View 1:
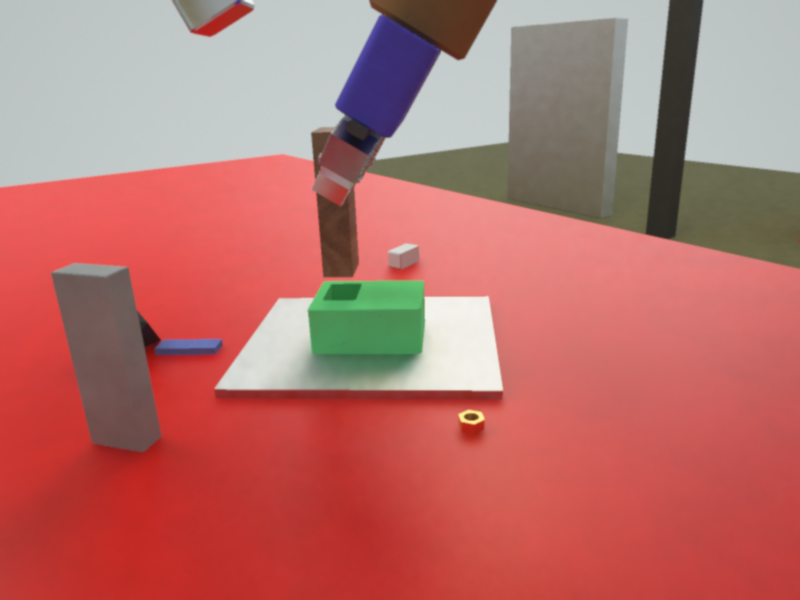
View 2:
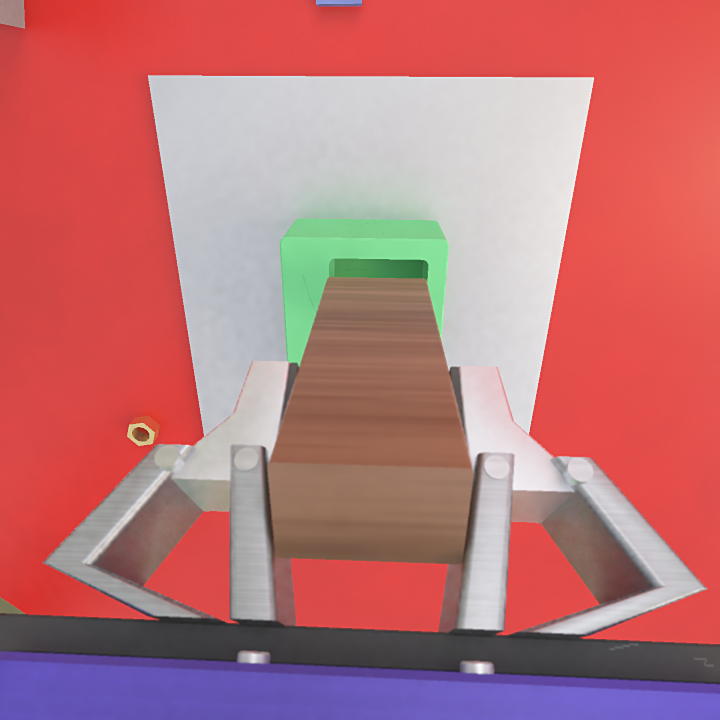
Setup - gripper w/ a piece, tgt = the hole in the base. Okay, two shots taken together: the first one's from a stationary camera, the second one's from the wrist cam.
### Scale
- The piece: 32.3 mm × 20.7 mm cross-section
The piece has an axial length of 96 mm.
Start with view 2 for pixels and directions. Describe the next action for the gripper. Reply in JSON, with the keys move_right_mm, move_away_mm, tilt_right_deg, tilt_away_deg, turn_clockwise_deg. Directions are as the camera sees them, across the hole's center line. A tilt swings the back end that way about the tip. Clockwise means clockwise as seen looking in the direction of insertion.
{"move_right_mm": 0.5, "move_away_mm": -0.3, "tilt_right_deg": 0, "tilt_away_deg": 0, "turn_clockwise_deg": 0}
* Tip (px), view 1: (341,270)
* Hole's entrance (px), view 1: (342,291)
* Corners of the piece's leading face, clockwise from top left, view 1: (331,263), (359,263), (352,277), (322,277)
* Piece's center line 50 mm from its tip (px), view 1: (336,199)
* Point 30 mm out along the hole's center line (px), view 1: (339,251)
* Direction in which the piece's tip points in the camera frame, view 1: [0.04, 0.93, 0.35]
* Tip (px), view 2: (376,308)
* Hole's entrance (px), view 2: (378,290)
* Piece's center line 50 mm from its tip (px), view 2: (373,380)
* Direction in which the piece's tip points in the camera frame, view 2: [0.04, -0.45, 0.89]
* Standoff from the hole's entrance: 16.4 mm
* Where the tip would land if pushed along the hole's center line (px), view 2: (376,291)
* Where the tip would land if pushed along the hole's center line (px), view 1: (343,292)
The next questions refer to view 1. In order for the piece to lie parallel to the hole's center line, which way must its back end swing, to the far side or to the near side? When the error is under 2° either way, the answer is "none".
none
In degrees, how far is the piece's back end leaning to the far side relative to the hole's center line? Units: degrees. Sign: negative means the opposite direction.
0
